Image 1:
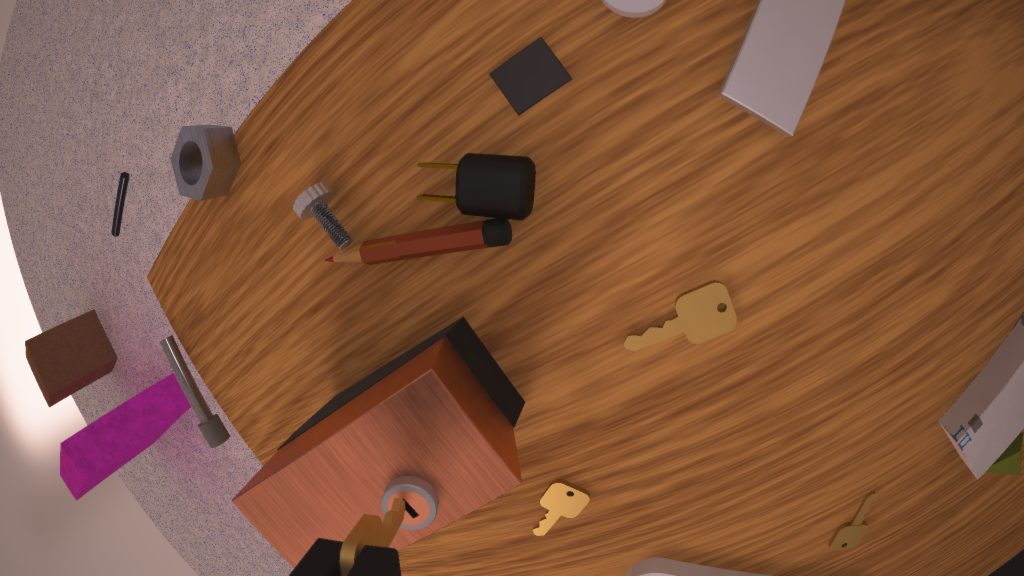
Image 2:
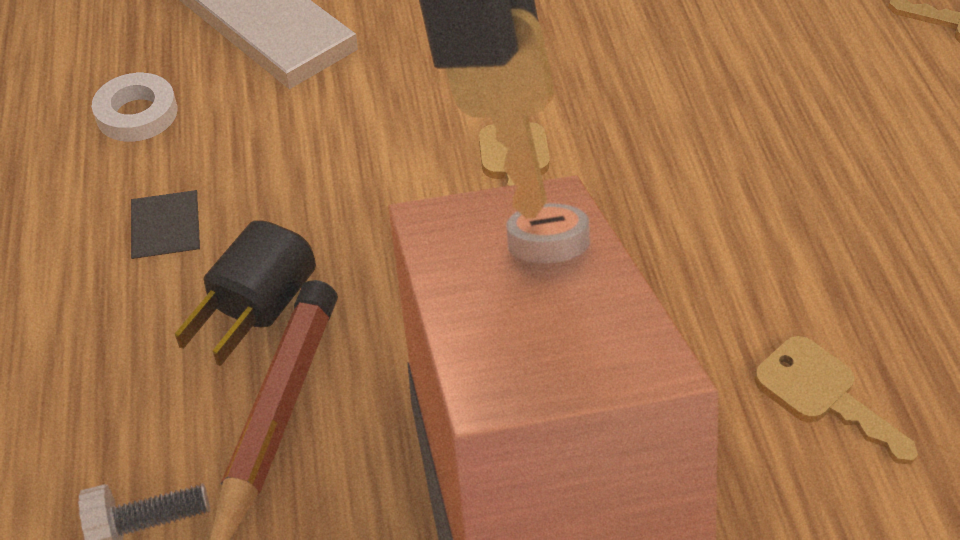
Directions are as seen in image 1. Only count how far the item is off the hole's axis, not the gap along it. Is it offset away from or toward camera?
Toward
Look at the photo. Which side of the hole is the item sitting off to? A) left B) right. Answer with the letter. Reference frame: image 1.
A
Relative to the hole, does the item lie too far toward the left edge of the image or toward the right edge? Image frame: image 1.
It lies too far toward the left edge.
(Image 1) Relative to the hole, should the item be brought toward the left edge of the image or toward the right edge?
It should be brought toward the right edge.
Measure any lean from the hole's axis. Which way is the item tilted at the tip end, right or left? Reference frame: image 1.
Right
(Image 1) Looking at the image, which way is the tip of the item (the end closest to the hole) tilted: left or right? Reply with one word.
right
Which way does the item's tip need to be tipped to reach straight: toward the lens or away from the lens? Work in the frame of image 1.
Toward the lens, by 6°.
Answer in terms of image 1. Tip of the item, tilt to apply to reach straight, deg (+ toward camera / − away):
6°
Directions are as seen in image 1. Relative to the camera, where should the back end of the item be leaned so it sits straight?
Away from the camera
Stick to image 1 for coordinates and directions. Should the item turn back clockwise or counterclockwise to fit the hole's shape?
counterclockwise
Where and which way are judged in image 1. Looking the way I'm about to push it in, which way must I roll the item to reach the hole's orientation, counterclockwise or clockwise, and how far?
Counterclockwise, 34°.
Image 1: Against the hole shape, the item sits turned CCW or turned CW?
CW
